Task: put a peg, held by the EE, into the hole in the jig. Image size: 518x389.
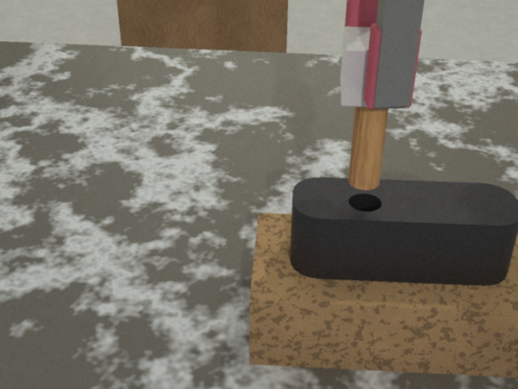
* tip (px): [363, 181]
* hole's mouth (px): [365, 202]
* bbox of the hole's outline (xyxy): [348, 193, 381, 211]
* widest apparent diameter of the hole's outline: 33 px
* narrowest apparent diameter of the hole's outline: 18 px
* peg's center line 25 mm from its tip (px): [369, 124]
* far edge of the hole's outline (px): [366, 193]
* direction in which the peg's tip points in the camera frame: [-0.01, 0.84, 0.54]
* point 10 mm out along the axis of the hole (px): [367, 181]
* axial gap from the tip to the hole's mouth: 10 mm
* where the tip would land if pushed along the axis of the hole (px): [361, 202]

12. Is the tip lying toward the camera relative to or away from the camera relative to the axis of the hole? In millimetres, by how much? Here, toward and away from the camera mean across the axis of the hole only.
0 mm

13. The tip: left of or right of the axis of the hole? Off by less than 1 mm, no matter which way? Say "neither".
left

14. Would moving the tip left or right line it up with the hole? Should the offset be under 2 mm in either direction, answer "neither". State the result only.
neither
